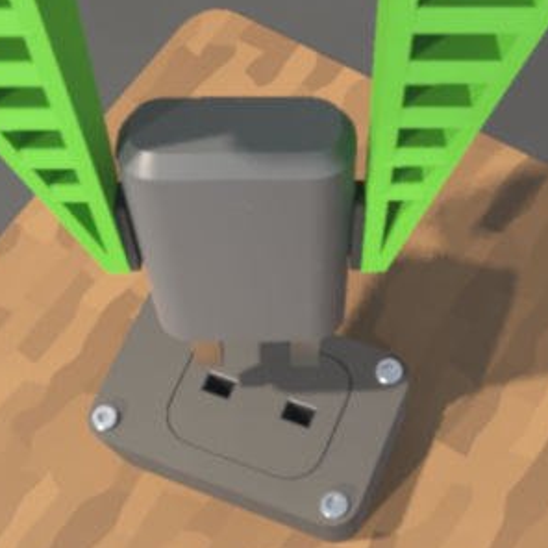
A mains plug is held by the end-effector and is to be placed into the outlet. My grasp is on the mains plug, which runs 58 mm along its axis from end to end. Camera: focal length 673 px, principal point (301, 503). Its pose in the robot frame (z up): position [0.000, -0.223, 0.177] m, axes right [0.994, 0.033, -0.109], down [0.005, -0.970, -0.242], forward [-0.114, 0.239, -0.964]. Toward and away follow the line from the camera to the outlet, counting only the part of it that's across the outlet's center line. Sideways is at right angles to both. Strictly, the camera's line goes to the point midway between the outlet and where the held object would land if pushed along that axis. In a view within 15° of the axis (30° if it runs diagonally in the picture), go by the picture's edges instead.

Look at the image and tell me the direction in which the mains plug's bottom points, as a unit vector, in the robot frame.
[-0.09, -0.24, -0.97]

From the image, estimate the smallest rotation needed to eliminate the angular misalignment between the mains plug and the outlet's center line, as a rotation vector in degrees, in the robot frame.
[14, -5, 0]

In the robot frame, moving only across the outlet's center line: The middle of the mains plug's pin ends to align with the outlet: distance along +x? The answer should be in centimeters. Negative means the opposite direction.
-0.18

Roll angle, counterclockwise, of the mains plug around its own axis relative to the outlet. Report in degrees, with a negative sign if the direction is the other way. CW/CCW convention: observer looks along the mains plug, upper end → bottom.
24

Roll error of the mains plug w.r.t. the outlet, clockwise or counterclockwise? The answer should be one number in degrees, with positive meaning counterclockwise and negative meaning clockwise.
24

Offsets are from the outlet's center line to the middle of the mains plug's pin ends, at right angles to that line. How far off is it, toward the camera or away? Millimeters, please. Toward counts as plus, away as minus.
-3.2 mm

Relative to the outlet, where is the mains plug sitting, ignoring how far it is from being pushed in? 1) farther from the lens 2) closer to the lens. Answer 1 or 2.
1

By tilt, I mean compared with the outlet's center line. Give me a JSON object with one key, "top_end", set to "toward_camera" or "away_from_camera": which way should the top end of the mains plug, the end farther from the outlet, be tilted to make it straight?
{"top_end": "toward_camera"}

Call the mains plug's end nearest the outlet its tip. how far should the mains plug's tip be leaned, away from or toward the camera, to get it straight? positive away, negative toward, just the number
+10°

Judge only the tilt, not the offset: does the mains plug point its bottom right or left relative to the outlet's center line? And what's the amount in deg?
Left, 10°

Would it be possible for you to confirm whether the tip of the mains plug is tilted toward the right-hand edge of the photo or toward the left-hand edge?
It is tilted toward the left-hand edge.

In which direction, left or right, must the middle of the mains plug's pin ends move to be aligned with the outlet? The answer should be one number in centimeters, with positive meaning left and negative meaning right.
0.34

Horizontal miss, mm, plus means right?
3.4 mm

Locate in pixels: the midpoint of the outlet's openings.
(258, 398)

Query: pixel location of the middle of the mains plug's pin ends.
(257, 361)

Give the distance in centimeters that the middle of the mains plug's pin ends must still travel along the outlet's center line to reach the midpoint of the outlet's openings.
1.24 cm

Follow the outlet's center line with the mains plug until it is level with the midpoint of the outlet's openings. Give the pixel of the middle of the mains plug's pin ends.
(266, 383)

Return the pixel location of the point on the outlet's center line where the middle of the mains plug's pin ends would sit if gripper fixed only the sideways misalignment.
(249, 378)

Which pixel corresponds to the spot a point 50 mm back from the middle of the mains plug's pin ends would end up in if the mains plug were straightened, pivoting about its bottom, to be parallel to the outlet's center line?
(204, 223)

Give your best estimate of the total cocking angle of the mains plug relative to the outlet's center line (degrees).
15°
